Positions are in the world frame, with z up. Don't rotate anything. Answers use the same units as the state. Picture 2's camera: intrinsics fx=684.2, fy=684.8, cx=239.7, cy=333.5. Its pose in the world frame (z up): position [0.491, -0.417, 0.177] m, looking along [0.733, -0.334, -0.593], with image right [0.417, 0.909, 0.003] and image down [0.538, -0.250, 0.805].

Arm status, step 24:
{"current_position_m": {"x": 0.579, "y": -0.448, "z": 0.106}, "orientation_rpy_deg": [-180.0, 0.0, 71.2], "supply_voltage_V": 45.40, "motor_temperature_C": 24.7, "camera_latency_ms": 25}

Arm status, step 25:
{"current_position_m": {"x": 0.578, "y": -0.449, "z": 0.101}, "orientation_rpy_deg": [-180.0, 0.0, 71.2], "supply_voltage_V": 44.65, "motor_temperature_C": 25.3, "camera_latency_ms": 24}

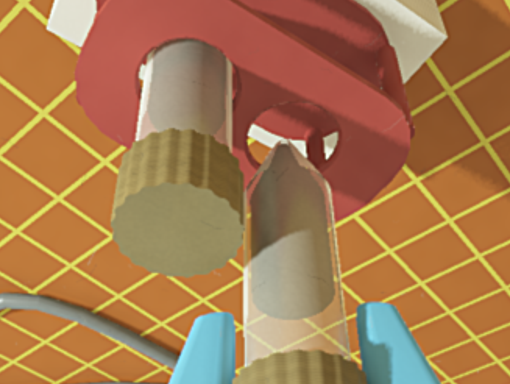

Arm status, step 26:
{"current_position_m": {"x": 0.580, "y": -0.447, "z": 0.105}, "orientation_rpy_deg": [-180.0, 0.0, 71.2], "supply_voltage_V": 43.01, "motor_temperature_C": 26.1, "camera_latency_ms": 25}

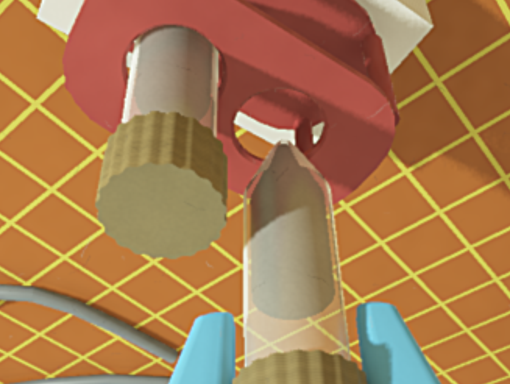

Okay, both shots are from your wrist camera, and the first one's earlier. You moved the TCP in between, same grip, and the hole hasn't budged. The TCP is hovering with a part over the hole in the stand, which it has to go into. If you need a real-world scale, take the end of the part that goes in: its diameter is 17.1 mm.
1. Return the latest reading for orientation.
[-180.0, 0.0, 71.2]
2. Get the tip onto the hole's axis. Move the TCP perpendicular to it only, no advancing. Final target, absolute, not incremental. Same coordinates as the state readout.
{"x": 0.580, "y": -0.448, "z": 0.105}
